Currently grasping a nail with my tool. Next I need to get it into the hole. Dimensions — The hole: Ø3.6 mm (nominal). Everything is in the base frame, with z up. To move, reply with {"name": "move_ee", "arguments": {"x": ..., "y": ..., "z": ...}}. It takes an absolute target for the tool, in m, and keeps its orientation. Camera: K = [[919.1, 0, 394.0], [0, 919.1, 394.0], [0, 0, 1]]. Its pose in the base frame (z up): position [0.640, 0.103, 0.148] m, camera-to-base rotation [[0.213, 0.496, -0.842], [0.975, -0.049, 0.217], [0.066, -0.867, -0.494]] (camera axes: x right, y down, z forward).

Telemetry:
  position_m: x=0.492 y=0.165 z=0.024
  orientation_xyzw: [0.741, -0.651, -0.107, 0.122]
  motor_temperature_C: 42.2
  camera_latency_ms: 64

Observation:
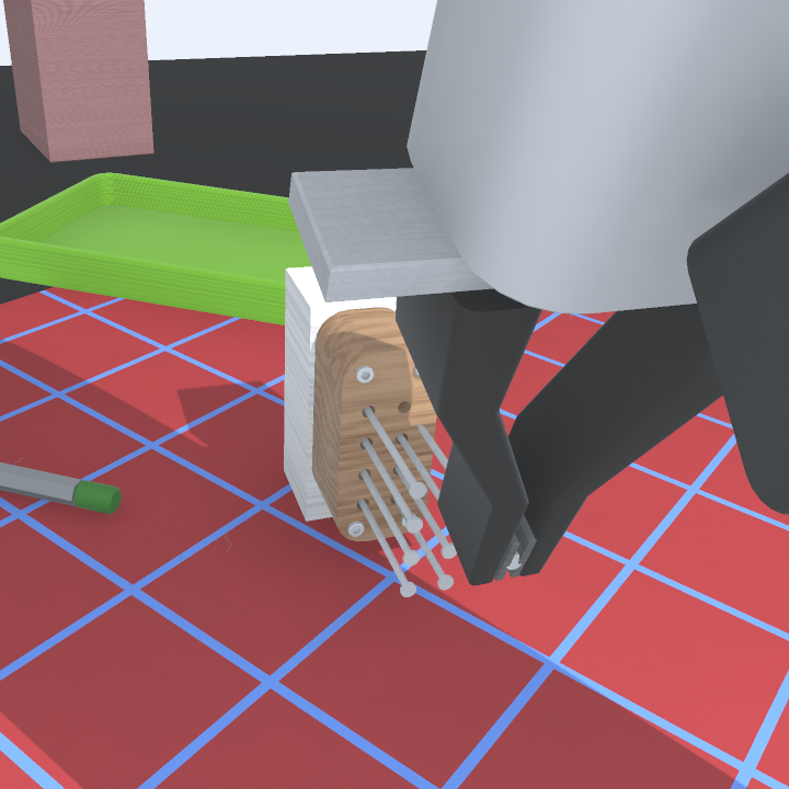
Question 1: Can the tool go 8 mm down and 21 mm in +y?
{"name": "move_ee", "arguments": {"x": 0.492, "y": 0.186, "z": 0.016}}
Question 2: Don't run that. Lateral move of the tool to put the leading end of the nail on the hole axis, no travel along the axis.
{"name": "move_ee", "arguments": {"x": 0.492, "y": 0.165, "z": 0.023}}
